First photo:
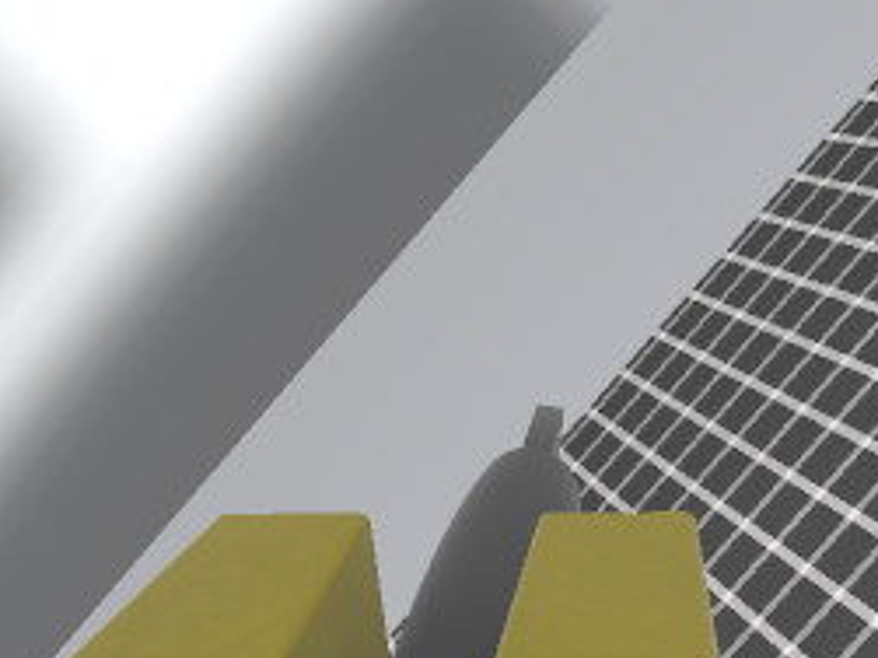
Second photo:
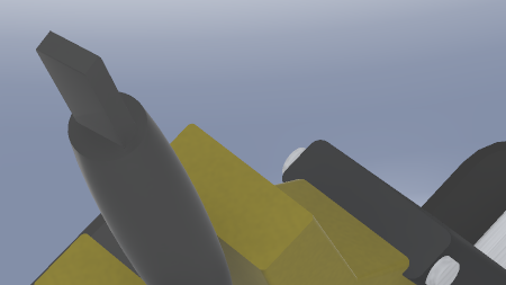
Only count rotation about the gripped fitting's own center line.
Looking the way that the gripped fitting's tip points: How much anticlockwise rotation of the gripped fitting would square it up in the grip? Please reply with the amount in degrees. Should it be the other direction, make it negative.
9
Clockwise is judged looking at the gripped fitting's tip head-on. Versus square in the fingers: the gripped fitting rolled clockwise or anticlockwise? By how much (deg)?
anticlockwise, 9°
